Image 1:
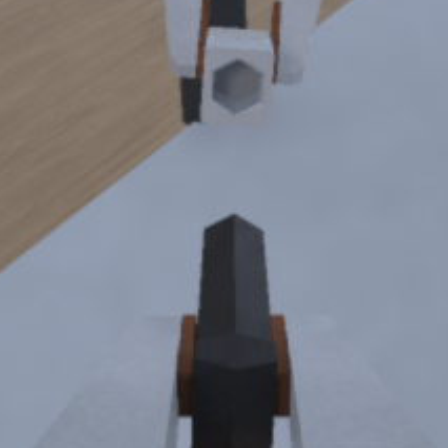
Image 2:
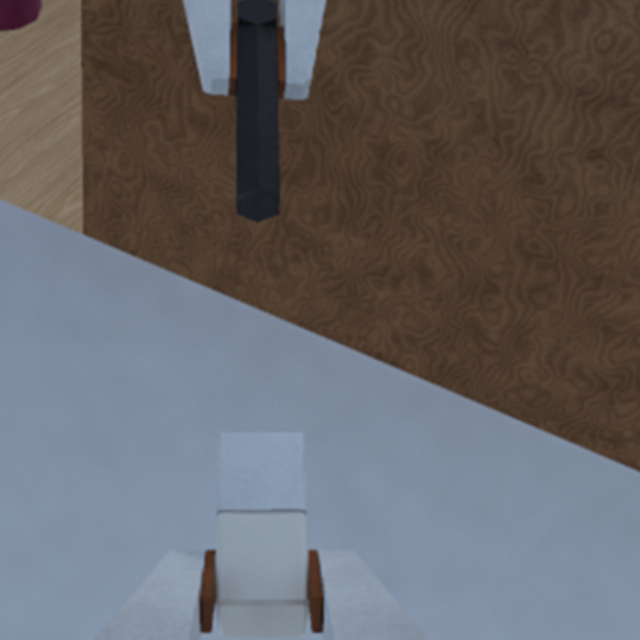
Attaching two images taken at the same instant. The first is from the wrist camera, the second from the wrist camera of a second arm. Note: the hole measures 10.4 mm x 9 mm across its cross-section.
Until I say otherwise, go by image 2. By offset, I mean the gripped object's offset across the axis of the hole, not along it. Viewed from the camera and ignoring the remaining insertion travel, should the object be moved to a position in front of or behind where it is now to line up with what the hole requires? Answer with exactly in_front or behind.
in_front
